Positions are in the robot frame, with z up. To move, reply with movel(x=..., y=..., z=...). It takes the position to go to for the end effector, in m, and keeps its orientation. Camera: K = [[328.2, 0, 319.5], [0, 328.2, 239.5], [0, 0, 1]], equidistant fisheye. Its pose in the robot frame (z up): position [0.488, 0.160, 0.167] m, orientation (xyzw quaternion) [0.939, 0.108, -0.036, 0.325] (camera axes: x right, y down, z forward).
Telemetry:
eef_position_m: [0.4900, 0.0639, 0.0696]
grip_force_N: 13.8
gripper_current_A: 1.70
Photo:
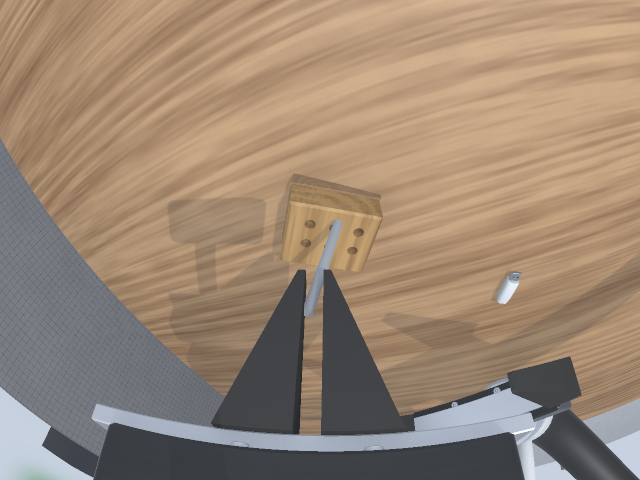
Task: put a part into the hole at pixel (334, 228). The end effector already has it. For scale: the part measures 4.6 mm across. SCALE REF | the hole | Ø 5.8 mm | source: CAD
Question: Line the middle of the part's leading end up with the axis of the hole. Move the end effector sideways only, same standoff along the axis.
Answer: movel(x=0.4896, y=0.0579, z=0.0696)
